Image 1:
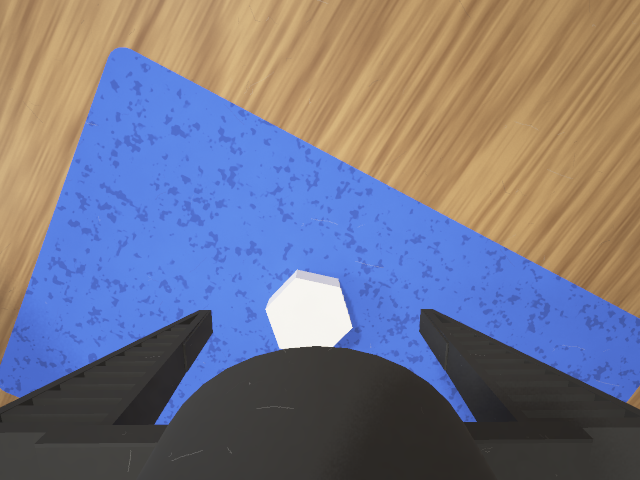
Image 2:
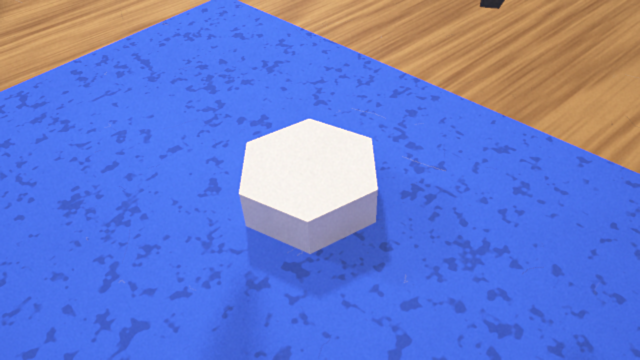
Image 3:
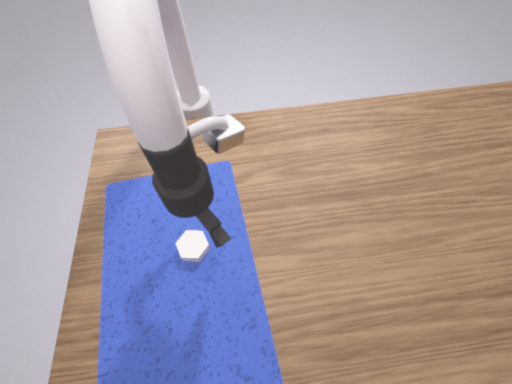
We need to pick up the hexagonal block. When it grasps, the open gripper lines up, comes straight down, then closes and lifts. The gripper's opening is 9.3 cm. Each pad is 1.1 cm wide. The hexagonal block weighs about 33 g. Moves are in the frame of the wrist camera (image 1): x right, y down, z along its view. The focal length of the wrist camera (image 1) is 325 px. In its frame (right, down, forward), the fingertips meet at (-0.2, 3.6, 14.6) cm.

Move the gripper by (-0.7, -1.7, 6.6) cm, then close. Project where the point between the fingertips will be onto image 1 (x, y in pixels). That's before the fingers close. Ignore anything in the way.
(306, 269)

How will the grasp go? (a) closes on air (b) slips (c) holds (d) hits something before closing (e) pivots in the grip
b

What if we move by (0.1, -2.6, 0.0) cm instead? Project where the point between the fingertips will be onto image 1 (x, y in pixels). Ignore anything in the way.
(318, 263)

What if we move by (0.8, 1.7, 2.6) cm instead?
(331, 341)

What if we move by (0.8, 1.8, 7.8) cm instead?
(329, 318)

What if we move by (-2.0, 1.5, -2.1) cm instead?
(263, 374)

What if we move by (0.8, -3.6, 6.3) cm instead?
(330, 240)

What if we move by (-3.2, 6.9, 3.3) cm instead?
(258, 430)

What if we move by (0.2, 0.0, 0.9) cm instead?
(320, 316)

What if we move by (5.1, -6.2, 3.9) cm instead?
(406, 194)
